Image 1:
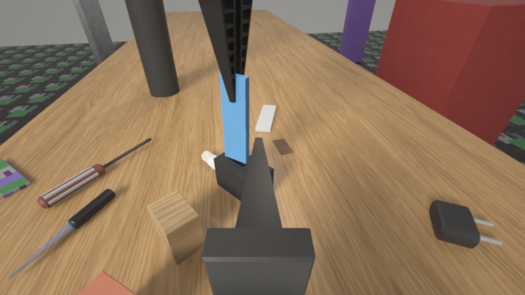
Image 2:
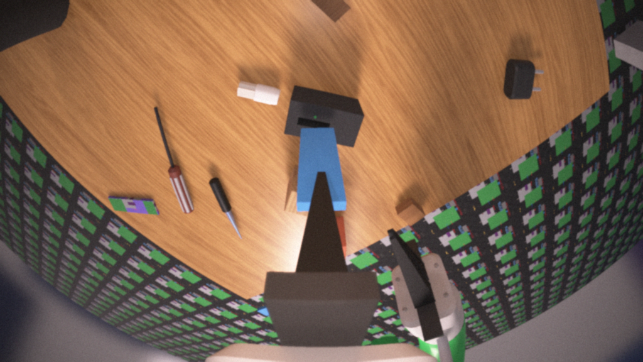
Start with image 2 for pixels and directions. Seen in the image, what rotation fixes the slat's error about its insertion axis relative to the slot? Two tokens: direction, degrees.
clockwise 13
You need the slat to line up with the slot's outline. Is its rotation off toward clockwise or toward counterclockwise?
It's off toward counterclockwise.
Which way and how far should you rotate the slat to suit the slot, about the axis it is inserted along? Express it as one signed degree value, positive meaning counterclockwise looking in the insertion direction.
-13°
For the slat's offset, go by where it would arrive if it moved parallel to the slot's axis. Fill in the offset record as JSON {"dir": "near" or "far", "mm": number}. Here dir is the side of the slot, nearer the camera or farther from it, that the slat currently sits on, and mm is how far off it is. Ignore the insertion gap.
{"dir": "far", "mm": 3.3}
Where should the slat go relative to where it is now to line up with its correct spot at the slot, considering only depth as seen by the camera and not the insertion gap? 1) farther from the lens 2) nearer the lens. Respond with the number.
2
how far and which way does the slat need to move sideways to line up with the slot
3.0 mm left
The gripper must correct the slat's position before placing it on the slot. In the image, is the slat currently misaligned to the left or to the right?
To the right
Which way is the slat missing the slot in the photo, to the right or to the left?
It's missing it to the right.
